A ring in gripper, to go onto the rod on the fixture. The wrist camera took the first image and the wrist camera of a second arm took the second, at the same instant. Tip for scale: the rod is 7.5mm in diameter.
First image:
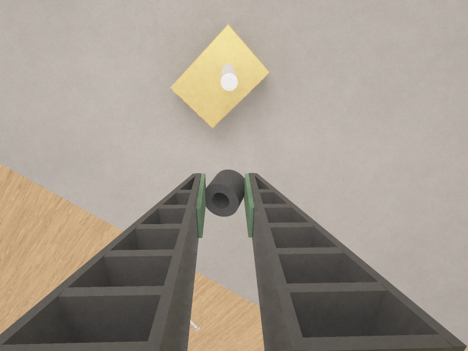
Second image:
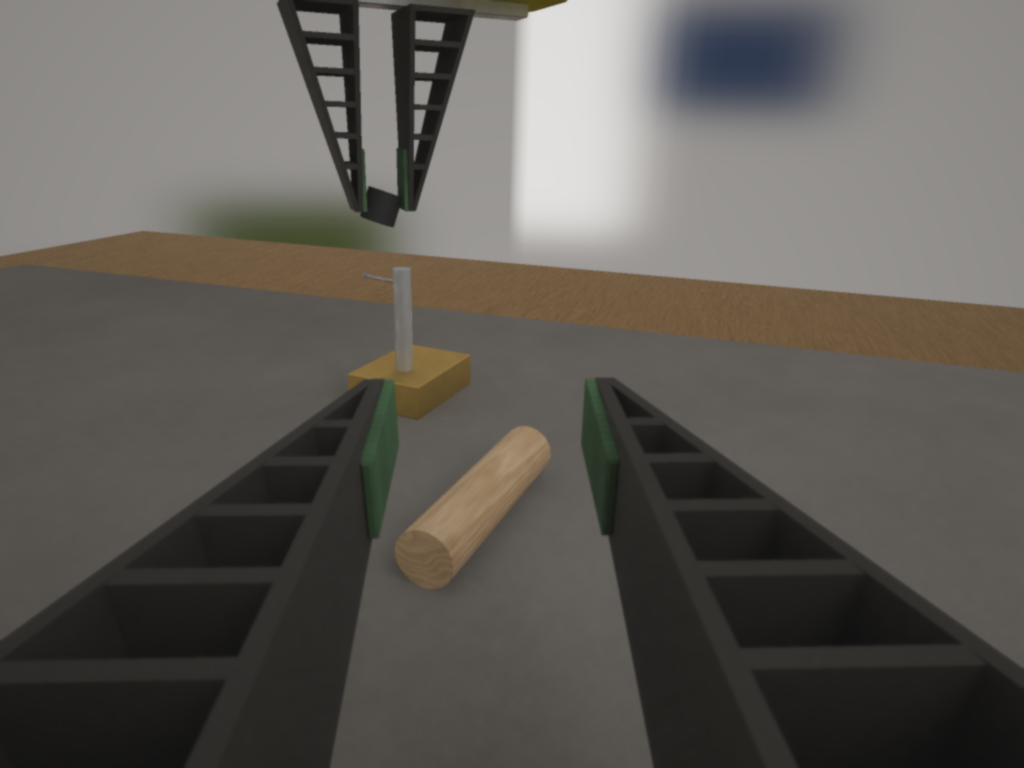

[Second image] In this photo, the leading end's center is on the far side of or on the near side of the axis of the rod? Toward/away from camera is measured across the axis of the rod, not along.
Far side
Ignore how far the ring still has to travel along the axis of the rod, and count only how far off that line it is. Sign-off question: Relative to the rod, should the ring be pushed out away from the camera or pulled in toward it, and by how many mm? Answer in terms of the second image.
In toward the camera, 42.9 mm
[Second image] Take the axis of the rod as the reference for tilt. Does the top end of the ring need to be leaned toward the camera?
Yes
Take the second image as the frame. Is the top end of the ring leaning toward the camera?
No
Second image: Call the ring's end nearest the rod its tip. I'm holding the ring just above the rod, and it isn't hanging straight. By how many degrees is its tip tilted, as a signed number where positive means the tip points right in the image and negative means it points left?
-18°
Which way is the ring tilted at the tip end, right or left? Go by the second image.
Left
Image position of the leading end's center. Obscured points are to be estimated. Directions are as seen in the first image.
(230, 184)
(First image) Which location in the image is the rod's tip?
(229, 82)
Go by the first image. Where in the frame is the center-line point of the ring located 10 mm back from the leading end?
(223, 195)
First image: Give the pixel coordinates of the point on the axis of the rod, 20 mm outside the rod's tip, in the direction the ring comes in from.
(230, 90)
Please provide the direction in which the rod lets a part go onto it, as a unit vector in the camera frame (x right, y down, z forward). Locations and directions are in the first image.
[-0.03, -0.45, 0.89]
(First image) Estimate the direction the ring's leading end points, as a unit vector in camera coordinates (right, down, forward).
[0.29, -0.44, 0.85]
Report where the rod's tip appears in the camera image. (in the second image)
(401, 268)
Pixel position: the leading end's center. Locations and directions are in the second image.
(376, 221)
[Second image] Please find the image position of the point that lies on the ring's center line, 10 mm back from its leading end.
(383, 200)
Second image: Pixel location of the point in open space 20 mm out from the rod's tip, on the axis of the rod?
(400, 219)
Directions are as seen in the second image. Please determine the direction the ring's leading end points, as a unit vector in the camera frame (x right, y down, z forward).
[-0.32, 0.92, 0.21]
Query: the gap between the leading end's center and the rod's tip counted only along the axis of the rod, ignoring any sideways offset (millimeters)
13.2 mm
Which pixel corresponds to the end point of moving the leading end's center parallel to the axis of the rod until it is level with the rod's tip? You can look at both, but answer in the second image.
(378, 250)
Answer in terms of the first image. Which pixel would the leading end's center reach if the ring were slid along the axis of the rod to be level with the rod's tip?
(230, 172)
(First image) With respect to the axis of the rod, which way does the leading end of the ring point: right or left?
Right
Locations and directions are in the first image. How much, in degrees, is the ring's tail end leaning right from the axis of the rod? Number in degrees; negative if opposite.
-19
